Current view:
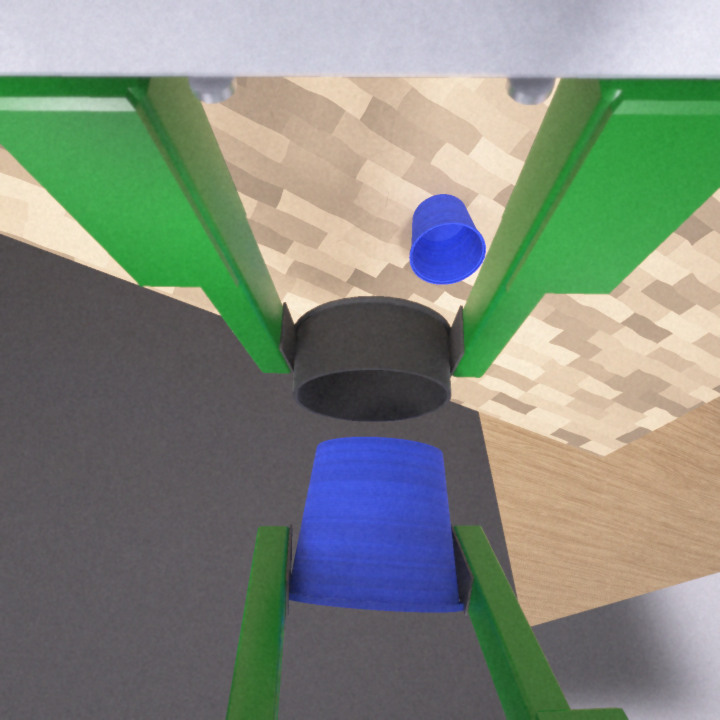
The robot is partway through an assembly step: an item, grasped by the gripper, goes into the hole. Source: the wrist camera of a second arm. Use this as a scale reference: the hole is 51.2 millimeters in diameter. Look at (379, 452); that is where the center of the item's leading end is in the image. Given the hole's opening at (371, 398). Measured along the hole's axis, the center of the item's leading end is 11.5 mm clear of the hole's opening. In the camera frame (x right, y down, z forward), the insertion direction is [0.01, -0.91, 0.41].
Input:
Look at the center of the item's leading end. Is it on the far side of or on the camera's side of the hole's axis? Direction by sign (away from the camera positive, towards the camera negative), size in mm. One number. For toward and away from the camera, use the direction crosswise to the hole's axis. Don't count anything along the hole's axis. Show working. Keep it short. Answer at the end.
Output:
Leading end at (379, 452), hole at (371, 398)
Gap along the axis ≈ 11.5 mm
Pushed straight in, it lands at (379, 423)
Its miss has a component of 24.4 px away from the camera
Scale that way ≈ 0.84 px/mm
Offset = 24.4 / 0.84 = 29.0 mm
Answer: 29.0

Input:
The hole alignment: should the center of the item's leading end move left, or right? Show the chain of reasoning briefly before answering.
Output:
Leading end at (379, 452), hole at (371, 398)
Gap along the axis ≈ 11.5 mm
Pushed straight in, it lands at (379, 423)
Its miss has a component of 7.6 px right
Scale that way ≈ 2.71 px/mm
Offset = 7.6 / 2.71 = 2.8 mm
Answer: left

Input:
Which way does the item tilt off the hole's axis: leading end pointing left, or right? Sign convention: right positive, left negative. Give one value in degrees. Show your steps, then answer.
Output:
Leading end at (379, 452)
50 mm back along its center line: (372, 595)
If it were straight, that would be at (379, 595)
The difference has a component of 7.0 px left
At about 2.89 px/mm, that's 7.0 / 2.89 = 2.4 mm
Its tail end leans asin(2.4 / 50) = 3° that way, so its leading end points right
Answer: 3

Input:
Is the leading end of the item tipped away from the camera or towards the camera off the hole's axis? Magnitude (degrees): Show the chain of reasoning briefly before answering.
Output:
If it were straight, the item would be seen about 77° from end-on
It's seen about 78° from end-on
Its tail end leans 78 - 77 = 1° away from the camera, so its leading end points towards the camera
Answer: towards, 1 degree
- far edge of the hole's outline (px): (372, 420)
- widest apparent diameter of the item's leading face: 126 px
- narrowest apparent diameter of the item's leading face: 27 px
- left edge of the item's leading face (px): (317, 448)
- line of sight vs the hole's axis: 71 degrees
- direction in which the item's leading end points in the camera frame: [0.06, -0.92, 0.38]
